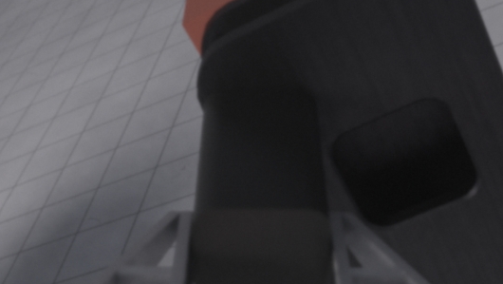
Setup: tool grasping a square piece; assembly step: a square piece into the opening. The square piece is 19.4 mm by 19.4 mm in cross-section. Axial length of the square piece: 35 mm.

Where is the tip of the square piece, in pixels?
(259, 140)
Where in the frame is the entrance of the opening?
(405, 168)
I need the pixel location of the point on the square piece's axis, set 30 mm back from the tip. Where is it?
(260, 242)
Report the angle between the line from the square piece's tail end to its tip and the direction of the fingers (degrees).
0.0°
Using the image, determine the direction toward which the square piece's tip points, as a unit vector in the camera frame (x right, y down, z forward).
[0.01, -0.59, 0.80]
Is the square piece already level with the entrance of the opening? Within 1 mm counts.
Yes
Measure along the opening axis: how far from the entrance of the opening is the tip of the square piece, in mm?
0 mm
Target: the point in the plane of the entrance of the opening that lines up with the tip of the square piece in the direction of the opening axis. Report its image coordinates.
(259, 140)
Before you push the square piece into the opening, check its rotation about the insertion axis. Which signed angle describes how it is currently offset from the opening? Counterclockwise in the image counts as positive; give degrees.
-27.8°
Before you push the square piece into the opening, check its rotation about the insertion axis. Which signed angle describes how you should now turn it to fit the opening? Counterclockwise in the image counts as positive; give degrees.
+27.8°
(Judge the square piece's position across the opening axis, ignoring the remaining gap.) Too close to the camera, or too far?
Too close.
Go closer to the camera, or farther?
Farther.
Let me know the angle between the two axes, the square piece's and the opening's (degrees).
0.0°
